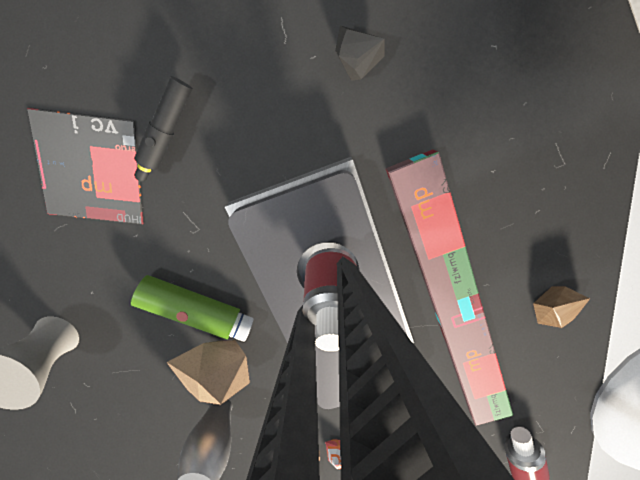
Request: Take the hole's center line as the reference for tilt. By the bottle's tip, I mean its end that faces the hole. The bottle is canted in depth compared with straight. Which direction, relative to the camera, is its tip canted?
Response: Toward the camera
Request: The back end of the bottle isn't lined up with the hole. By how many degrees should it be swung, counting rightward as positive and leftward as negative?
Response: +2.6°
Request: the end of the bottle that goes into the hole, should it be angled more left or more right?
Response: left
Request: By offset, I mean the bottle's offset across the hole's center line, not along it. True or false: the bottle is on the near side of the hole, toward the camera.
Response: True
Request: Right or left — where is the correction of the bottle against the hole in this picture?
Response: Left
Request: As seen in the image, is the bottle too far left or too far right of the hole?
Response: Too far right
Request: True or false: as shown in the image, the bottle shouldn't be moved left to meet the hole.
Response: False
